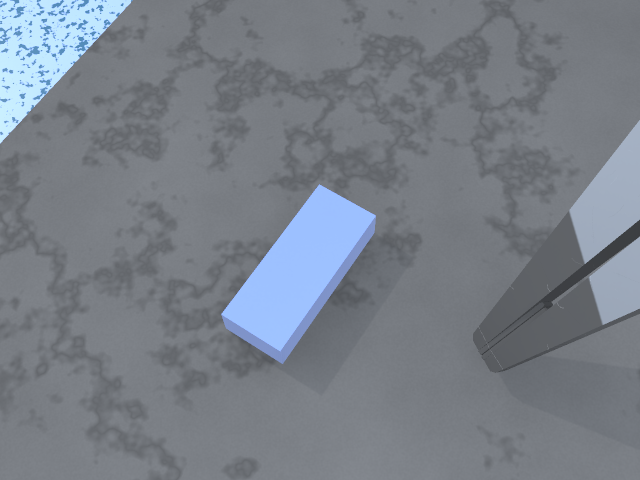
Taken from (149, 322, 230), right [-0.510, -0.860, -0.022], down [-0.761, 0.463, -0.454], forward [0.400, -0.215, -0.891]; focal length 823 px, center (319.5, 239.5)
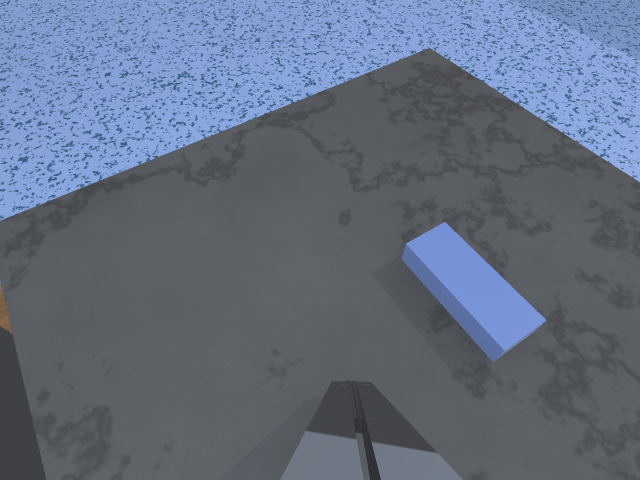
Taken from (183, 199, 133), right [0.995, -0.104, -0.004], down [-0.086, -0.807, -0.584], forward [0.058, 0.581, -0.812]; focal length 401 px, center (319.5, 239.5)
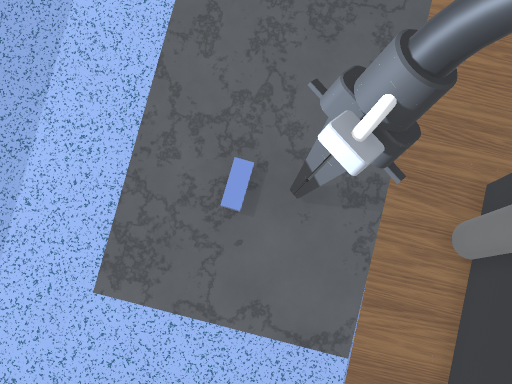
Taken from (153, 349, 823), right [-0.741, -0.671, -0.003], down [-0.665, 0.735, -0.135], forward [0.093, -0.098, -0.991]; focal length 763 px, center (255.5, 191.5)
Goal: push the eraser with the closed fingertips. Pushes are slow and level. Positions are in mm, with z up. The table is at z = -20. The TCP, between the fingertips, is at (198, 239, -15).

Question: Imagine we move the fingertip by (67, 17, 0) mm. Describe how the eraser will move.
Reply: It slides, and turns counterclockwise by about 30° (seen from above).

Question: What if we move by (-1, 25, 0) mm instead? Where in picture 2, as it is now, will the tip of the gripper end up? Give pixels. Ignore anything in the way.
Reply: (340, 322)

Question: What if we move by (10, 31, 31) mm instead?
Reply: (372, 264)

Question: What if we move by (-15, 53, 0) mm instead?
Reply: (298, 264)
